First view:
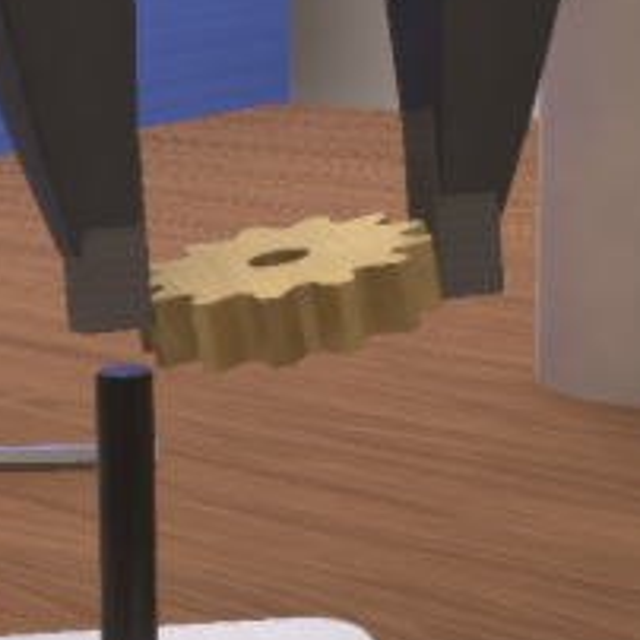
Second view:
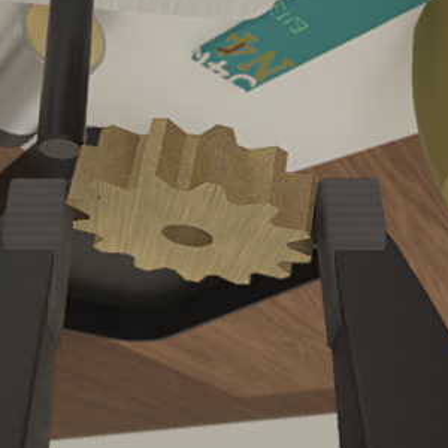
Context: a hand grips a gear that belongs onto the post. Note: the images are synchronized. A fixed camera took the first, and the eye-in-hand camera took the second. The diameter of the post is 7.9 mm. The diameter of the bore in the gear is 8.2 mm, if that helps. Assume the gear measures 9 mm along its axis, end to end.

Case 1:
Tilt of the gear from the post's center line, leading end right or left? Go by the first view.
Right

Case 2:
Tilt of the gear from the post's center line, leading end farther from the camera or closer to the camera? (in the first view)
Farther

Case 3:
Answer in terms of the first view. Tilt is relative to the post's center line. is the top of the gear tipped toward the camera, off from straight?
yes
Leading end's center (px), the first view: (289, 323)
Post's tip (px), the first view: (123, 370)
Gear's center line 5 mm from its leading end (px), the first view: (283, 288)
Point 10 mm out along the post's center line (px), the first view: (122, 297)
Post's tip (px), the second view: (60, 149)
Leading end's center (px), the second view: (197, 183)
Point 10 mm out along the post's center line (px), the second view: (55, 205)
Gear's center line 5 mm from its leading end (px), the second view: (191, 211)
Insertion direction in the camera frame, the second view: [0.01, -0.90, 0.44]
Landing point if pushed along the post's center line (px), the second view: (197, 157)
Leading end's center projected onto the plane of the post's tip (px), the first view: (289, 359)
